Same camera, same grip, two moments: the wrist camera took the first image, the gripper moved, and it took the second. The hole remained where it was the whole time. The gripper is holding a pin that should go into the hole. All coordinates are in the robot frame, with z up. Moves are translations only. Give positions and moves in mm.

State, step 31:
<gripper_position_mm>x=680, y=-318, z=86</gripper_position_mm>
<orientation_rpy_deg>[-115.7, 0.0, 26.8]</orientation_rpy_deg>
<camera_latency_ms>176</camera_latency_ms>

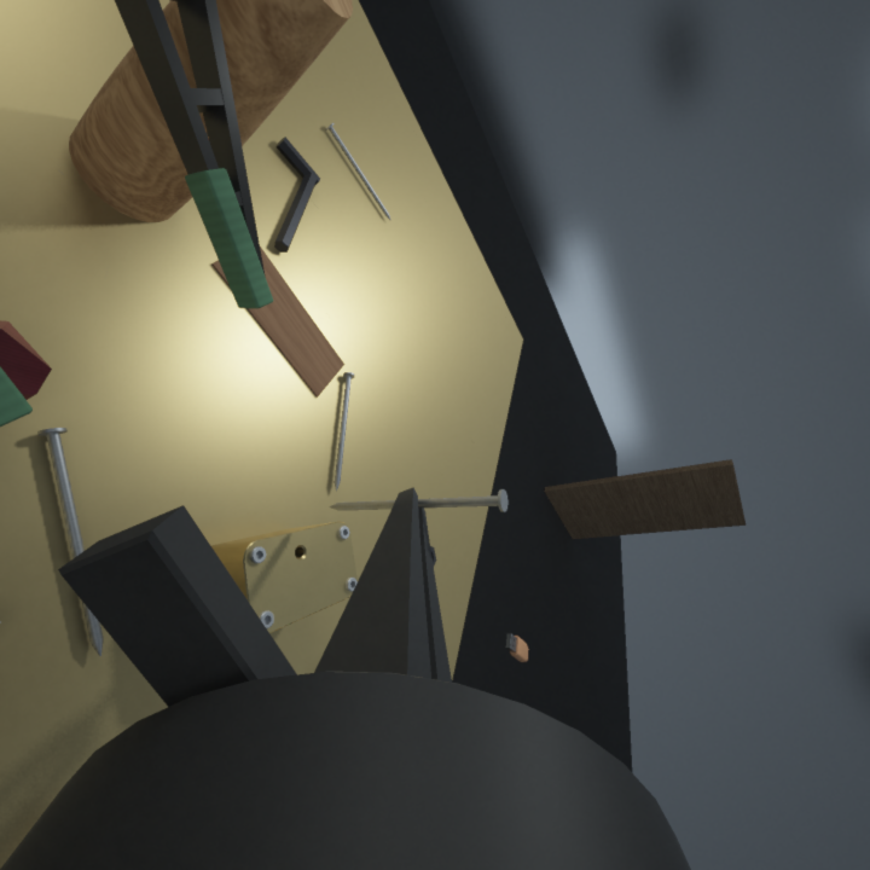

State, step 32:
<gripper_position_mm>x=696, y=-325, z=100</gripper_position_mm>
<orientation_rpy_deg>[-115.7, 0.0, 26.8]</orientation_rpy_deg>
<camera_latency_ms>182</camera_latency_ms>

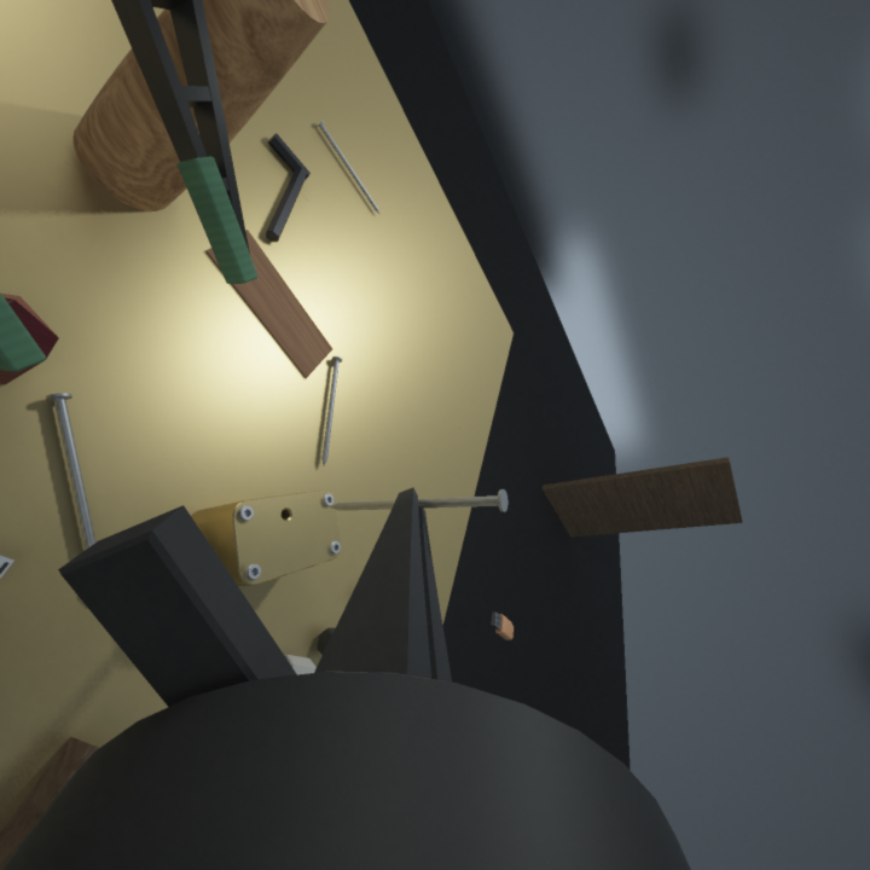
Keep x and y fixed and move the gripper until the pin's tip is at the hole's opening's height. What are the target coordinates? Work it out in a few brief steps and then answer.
Now at x=696, y=-325, z=100
Move by x=0, y=0, z=-27
x: 696 + 0 = 696
y: -325 + 0 = -325
z: 100 - 27 = 73
So: x=696, y=-325, z=73

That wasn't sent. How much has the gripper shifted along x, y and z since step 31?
x=16, y=-7, z=14

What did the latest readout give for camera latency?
182 ms
